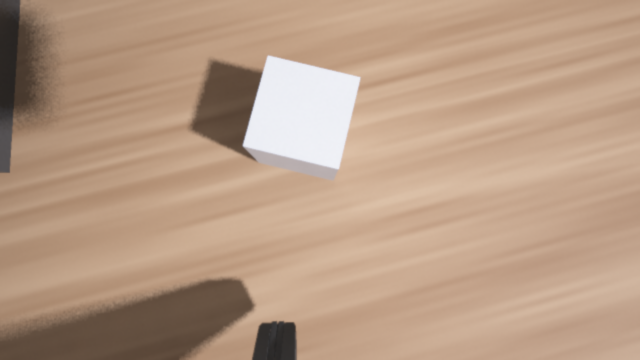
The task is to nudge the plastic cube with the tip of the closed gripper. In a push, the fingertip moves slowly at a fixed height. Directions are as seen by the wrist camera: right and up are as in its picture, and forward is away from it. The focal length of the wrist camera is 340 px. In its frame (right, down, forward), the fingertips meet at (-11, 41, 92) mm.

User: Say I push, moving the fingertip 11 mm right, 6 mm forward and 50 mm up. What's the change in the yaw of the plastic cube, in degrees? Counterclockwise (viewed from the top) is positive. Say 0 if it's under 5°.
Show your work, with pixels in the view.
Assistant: The push goes from (279, 330) to (320, 148).
In the view, it goes mostly up.
The center of mass is at (304, 124). Projected to the push's height, it's at (303, 120).
The push's line passes right of the center of mass.
Pushing up, right of the center of mass, turns it counterclockwise.
Answer: 18
